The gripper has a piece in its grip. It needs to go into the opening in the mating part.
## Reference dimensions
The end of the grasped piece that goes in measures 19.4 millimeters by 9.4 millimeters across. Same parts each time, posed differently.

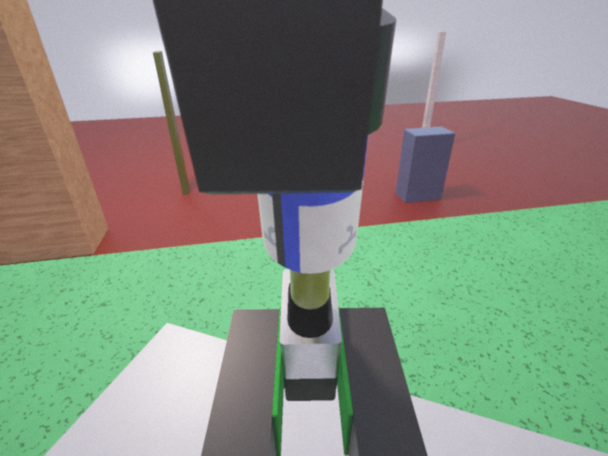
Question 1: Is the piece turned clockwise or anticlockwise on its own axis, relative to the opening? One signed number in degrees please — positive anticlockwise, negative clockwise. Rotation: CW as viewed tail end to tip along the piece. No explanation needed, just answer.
0
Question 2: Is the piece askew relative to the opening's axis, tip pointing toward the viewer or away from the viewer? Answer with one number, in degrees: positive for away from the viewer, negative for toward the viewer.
0
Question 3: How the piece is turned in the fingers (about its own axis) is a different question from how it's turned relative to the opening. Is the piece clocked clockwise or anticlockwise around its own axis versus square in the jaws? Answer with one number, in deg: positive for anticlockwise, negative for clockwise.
0
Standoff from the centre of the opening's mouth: 9.2 mm

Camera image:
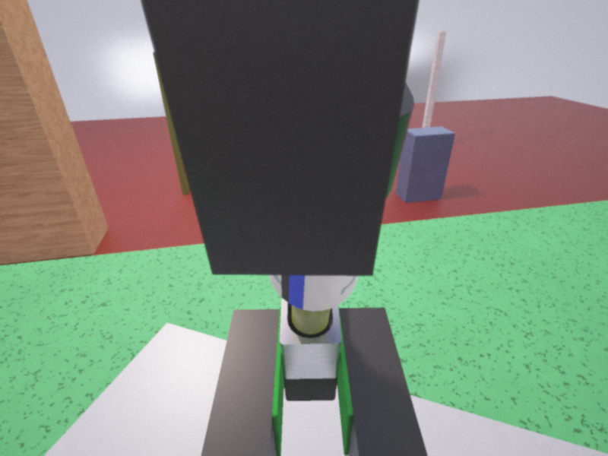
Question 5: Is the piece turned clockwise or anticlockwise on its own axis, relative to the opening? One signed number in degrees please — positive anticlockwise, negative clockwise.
-2
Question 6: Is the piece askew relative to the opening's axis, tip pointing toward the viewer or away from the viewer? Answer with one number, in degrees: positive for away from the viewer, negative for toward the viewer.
5
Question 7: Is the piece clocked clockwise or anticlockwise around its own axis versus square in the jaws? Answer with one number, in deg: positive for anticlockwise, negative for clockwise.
0
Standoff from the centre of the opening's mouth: 1.7 mm

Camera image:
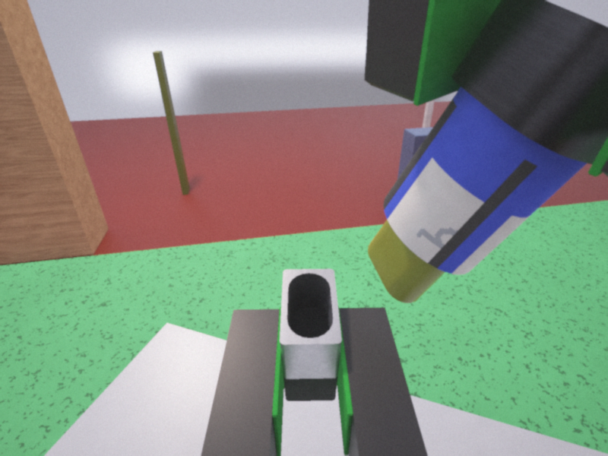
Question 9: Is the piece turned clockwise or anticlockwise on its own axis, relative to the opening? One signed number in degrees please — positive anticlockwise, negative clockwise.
17
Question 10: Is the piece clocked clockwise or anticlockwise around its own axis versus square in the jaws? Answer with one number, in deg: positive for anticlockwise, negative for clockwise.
-13
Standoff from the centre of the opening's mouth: 11.0 mm

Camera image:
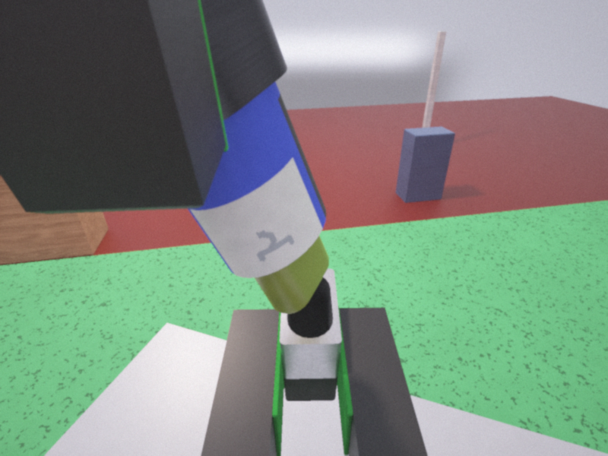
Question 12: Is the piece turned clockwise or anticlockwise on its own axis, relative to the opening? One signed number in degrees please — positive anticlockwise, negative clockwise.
-30
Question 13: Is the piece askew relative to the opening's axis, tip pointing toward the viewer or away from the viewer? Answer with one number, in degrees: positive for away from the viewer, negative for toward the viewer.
-2
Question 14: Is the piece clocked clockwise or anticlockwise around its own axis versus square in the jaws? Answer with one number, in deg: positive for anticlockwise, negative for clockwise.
-30
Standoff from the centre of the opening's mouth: 13.8 mm

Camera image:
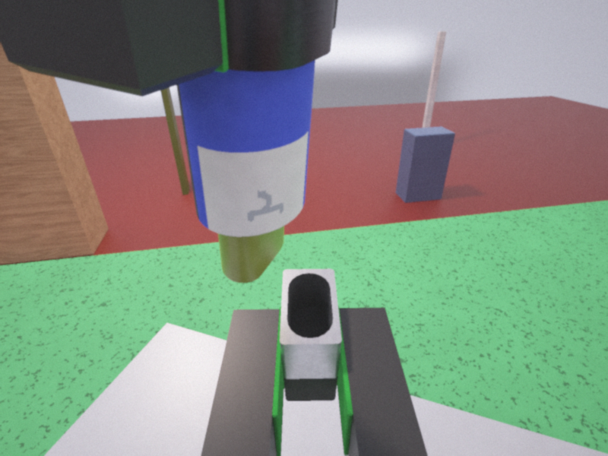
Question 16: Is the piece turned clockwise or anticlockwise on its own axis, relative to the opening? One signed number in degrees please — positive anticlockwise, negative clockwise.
-24
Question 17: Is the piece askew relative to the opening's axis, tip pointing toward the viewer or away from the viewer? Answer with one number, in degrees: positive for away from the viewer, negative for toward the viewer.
-1
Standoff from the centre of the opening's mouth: 18.7 mm

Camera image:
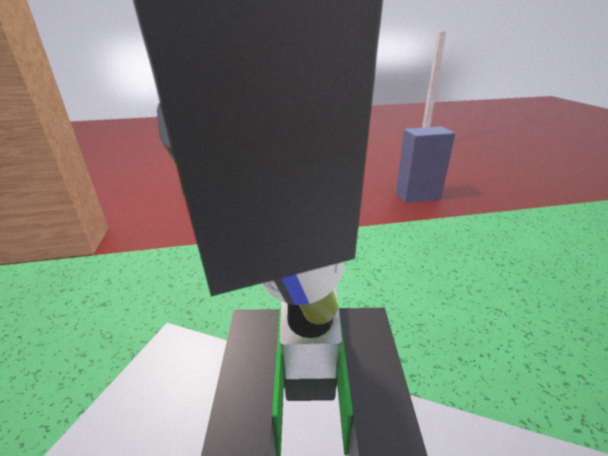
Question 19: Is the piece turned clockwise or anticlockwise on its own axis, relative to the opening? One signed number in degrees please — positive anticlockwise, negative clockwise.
19
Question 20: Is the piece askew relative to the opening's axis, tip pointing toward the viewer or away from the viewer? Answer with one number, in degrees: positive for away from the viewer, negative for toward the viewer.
7
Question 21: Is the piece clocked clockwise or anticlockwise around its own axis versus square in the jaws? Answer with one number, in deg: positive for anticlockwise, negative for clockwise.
-1
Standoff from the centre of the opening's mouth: 1.5 mm

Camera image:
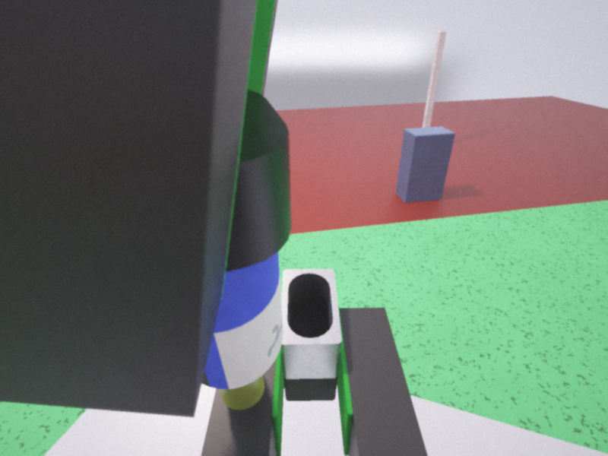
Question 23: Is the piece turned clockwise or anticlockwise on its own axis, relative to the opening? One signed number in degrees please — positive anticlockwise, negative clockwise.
18
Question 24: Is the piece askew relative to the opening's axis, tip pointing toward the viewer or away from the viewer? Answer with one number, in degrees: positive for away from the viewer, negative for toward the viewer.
-1
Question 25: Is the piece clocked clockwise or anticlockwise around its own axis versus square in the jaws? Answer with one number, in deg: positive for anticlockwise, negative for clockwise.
18
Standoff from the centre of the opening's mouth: 0.3 mm

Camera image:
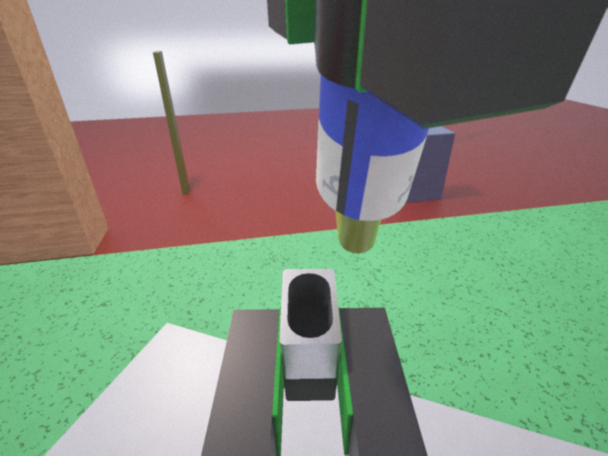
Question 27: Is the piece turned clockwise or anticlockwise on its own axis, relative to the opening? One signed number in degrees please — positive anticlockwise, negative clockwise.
0
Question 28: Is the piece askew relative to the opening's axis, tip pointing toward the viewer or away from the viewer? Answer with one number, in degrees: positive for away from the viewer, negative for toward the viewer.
9
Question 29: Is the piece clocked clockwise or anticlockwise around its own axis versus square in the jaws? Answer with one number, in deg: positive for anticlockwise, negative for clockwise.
-19
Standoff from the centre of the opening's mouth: 17.4 mm
